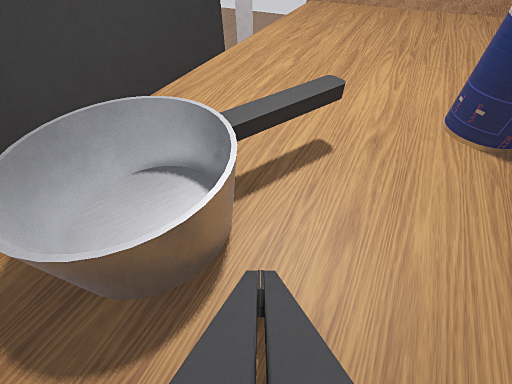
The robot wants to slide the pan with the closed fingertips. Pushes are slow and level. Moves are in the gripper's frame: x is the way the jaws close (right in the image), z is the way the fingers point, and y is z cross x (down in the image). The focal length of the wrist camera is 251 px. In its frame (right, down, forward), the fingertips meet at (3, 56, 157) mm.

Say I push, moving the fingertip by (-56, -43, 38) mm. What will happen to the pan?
It slides, and turns counterclockwise by about 10° (seen from above).

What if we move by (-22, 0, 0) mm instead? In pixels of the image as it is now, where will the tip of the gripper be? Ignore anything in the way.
(224, 281)

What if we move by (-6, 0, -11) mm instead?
(250, 287)

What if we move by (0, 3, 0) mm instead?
(260, 287)
